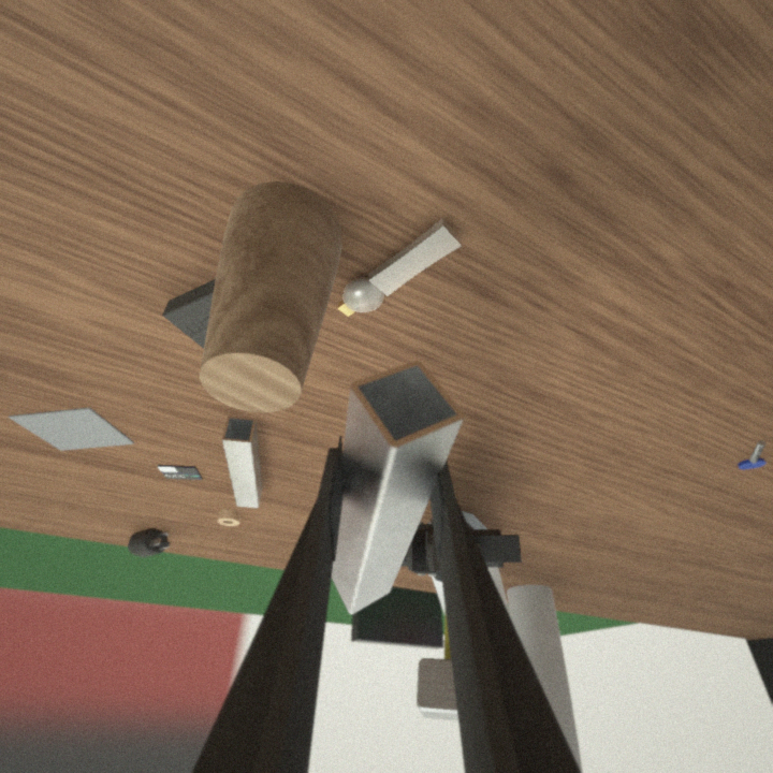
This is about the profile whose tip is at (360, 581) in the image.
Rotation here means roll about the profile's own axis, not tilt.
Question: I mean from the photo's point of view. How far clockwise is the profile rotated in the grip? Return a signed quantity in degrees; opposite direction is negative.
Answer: -31
